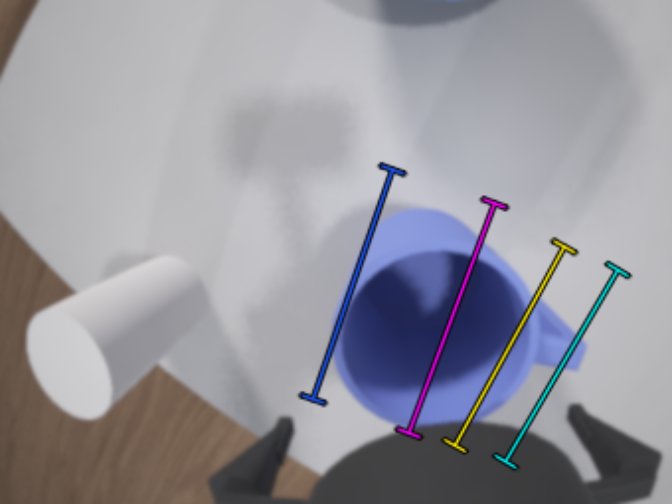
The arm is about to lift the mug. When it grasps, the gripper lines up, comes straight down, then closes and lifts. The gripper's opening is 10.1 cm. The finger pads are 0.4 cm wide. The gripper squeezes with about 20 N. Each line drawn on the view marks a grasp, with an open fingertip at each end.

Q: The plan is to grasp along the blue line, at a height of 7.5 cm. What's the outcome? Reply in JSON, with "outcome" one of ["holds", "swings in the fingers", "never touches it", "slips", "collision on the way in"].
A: {"outcome": "slips"}
